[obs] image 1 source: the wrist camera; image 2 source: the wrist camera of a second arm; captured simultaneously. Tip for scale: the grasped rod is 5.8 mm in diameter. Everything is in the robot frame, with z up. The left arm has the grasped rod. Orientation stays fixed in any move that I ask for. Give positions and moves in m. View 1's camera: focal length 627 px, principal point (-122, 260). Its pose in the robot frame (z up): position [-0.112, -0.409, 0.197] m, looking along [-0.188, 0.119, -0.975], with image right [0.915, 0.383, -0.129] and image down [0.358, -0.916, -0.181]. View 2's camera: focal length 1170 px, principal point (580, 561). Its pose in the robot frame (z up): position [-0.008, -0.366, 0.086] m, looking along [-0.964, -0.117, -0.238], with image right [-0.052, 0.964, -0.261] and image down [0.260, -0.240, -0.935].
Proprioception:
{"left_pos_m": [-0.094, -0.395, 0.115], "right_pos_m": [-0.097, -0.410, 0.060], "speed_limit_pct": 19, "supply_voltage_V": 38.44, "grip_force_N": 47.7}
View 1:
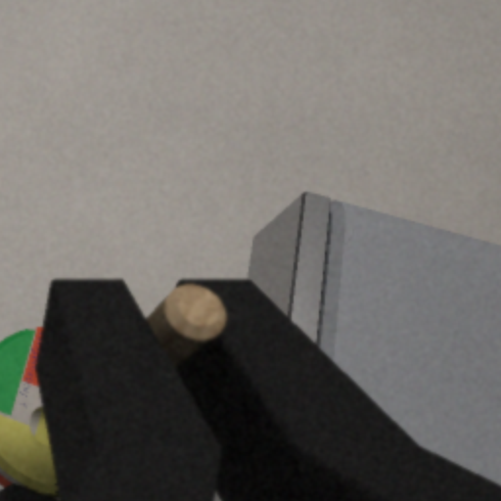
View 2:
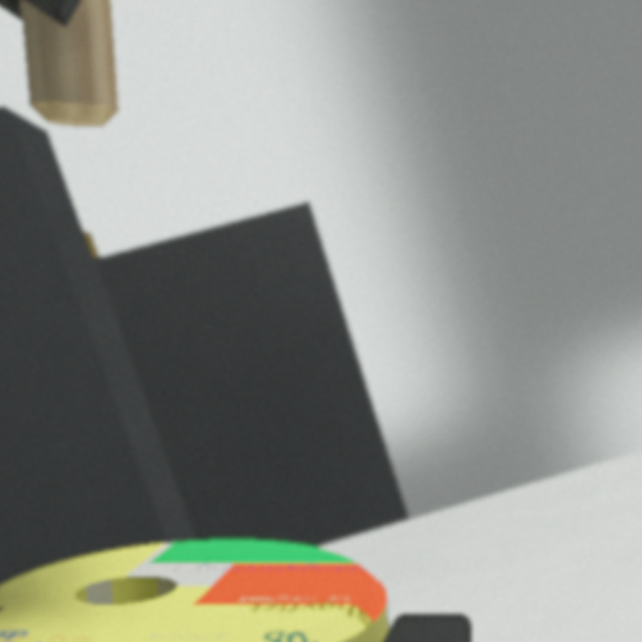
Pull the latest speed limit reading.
19%

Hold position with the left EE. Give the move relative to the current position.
[0.000, 0.000, 0.000]
